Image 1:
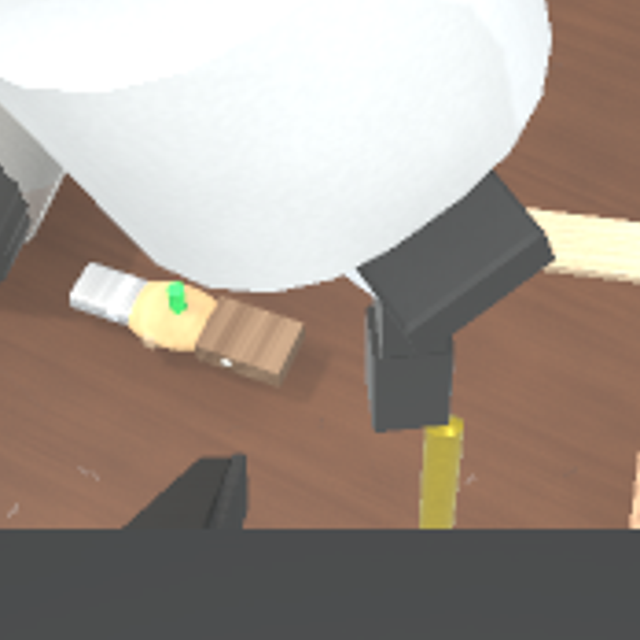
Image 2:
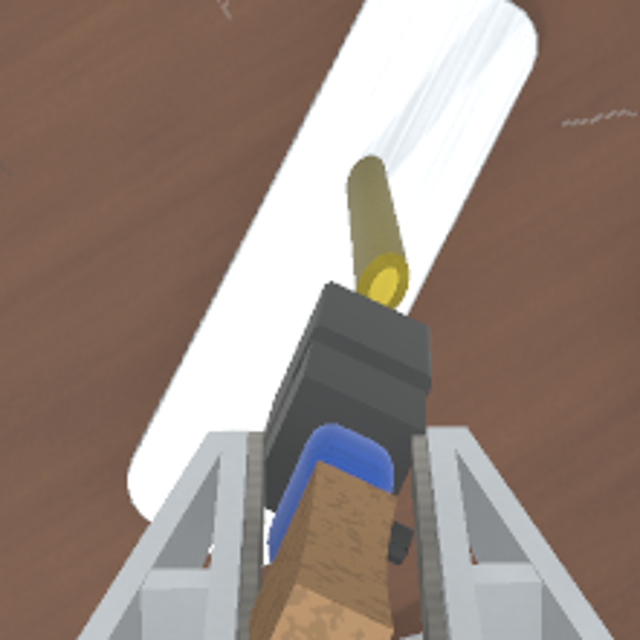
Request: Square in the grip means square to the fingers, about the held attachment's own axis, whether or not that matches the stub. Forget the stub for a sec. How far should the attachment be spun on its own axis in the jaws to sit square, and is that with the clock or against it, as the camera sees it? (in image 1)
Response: 25.0 degrees against the clock
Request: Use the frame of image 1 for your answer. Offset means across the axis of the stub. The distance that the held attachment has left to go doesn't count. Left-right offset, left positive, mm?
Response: 6.2 mm
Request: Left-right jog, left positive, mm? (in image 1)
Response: -6.2 mm
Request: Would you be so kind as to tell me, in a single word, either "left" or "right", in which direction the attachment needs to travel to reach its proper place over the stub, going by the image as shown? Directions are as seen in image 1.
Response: right
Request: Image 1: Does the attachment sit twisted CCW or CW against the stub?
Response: It sits twisted 3.0° CCW.
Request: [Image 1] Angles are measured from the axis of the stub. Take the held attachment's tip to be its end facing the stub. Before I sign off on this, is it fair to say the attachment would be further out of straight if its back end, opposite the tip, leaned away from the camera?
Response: Yes
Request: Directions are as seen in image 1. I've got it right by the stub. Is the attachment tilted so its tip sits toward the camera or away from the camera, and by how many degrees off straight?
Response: Tip toward the camera, 3.1°
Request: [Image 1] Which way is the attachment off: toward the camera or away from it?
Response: Toward the camera, 0.7 mm.
